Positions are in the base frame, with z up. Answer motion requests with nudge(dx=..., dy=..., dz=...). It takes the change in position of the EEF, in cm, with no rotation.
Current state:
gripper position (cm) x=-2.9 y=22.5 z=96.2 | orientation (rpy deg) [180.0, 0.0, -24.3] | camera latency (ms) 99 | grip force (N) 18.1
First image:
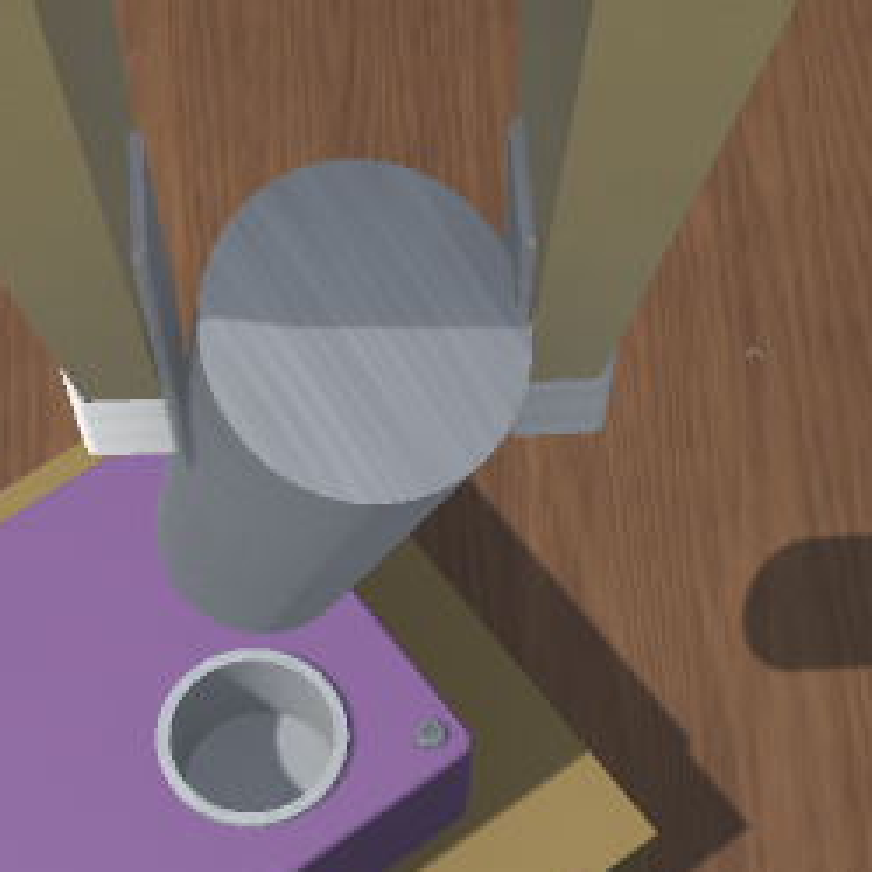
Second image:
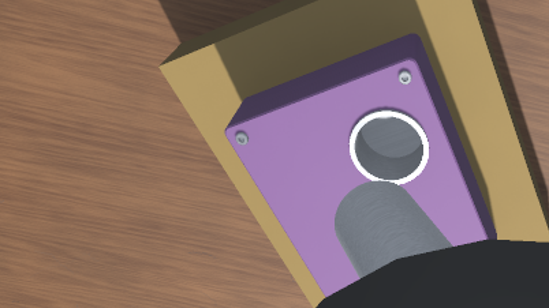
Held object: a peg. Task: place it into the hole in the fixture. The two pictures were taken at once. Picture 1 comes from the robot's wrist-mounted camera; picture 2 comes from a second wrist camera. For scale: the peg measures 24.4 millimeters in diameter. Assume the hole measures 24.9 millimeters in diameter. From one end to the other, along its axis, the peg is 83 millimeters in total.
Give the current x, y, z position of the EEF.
x=-2.9 y=22.5 z=96.2
